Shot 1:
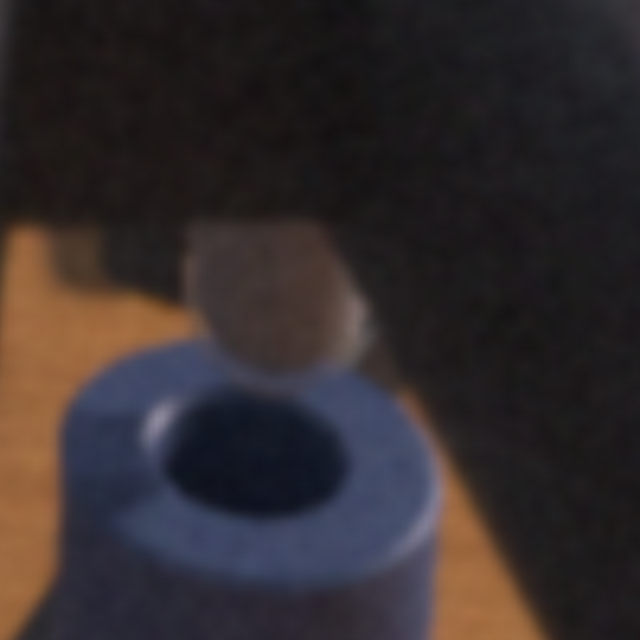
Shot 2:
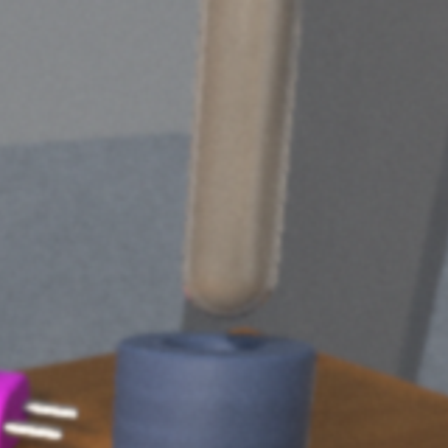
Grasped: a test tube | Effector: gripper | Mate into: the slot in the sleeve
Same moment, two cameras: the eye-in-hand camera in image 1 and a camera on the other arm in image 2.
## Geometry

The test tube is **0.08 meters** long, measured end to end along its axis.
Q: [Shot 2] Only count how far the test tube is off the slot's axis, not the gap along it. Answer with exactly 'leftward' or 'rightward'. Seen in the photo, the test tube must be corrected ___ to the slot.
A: leftward
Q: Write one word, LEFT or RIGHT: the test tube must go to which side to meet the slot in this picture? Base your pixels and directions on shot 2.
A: LEFT
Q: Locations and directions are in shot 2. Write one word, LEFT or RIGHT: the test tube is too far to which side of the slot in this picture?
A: RIGHT
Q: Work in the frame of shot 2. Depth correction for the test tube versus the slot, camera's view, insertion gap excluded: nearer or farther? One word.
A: farther
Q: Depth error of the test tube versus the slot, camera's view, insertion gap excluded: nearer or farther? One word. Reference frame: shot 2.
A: nearer
